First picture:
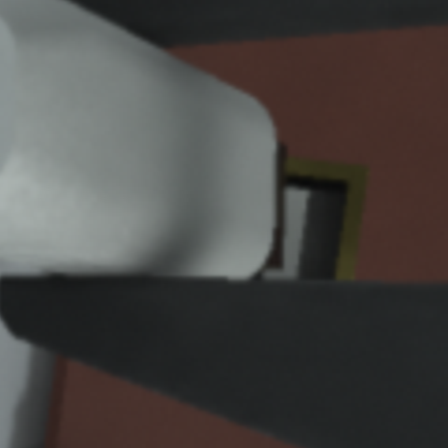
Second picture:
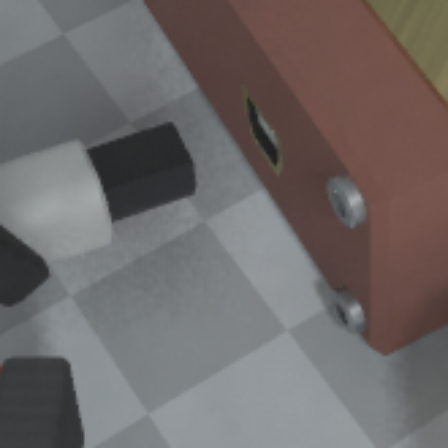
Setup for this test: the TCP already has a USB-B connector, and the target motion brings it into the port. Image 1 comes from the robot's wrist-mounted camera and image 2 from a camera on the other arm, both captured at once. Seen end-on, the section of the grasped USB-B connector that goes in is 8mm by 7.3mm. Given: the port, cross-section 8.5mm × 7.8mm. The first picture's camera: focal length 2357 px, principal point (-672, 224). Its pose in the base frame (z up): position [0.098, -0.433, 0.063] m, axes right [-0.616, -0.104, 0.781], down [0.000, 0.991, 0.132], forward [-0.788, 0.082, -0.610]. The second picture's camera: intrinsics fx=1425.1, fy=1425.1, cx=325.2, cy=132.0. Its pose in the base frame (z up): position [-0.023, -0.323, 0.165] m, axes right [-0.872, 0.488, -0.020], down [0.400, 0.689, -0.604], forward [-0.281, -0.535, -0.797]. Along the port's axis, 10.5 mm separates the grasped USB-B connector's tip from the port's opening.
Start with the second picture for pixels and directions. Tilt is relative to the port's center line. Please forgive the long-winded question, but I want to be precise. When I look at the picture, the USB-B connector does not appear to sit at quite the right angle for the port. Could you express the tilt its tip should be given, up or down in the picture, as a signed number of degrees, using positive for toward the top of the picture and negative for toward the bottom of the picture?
+6°
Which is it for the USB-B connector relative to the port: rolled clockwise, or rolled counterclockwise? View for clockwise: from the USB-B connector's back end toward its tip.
Counterclockwise
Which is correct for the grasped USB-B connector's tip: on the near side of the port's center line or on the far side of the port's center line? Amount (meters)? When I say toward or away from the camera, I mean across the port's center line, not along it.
0.0015 m to the far side
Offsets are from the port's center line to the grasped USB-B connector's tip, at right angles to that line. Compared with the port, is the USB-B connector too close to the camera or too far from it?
Too far
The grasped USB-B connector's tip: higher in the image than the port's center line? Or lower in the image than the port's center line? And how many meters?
0.0011 m higher
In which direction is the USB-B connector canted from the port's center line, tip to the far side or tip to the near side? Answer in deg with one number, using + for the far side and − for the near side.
-1
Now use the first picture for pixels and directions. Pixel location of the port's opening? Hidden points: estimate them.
(281, 235)
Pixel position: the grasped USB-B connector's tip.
(226, 207)
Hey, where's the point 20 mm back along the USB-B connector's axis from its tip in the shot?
(134, 175)
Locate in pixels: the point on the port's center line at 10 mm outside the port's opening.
(235, 236)
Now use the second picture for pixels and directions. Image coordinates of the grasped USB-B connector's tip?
(186, 160)
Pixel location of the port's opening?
(263, 134)
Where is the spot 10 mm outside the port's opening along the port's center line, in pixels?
(194, 165)
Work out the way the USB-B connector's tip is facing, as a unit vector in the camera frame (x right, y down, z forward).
[0.91, -0.31, 0.26]
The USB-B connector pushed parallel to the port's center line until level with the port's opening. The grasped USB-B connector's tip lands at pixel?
(257, 128)
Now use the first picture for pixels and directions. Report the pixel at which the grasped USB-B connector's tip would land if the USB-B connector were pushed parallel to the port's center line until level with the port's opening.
(275, 208)
